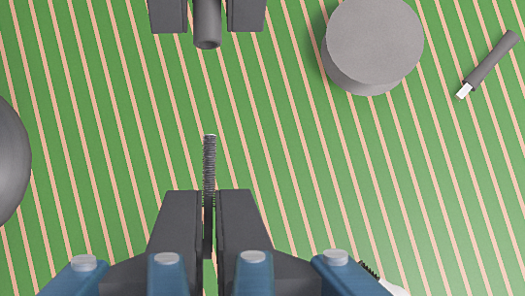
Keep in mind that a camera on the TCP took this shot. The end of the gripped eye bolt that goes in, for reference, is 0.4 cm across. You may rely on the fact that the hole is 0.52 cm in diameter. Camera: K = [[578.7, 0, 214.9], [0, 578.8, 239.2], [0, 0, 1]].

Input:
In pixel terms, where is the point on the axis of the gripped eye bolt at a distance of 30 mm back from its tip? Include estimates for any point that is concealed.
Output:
(207, 248)
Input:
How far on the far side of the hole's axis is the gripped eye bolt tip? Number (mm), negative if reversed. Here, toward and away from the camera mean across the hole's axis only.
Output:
2.0
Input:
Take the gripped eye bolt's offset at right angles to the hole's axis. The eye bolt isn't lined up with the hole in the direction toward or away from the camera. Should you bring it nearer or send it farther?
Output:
Nearer
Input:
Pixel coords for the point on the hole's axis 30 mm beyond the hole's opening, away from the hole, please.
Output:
(210, 158)
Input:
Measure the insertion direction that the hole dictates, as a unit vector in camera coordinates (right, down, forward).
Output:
[-0.02, -1.00, 0.03]
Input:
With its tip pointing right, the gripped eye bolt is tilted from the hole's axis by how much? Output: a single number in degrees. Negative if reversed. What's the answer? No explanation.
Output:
2.3
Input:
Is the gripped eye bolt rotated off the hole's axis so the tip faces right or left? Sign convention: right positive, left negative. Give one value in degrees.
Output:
2.3
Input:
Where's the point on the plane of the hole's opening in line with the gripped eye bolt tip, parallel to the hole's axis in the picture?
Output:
(207, 47)
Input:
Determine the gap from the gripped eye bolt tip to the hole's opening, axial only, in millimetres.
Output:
23.5 mm
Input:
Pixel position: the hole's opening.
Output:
(207, 45)
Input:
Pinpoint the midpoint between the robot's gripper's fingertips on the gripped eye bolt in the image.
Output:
(208, 219)
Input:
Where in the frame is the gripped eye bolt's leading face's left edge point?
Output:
(202, 135)
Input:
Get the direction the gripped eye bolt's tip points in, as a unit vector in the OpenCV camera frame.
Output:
[0.02, -1.00, -0.02]
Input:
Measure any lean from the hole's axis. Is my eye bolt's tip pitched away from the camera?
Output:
No.
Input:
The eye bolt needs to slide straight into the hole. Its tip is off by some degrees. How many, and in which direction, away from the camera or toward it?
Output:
2.8 degrees, toward the camera.
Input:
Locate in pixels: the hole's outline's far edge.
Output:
(207, 48)
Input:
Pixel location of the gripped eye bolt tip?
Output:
(209, 135)
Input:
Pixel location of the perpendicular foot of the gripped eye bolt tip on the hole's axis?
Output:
(209, 133)
